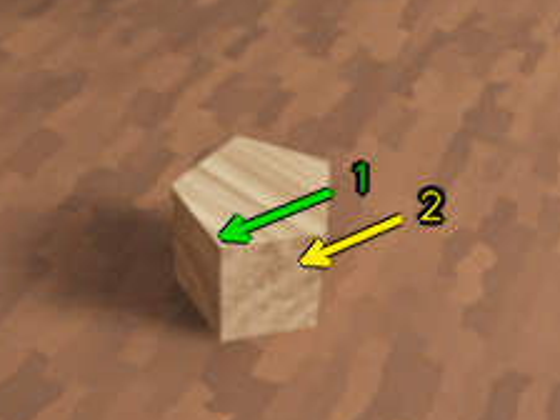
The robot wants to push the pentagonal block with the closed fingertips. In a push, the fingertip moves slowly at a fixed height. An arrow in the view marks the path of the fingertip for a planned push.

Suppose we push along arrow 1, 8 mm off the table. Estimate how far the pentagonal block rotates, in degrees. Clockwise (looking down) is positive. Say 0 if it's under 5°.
-21
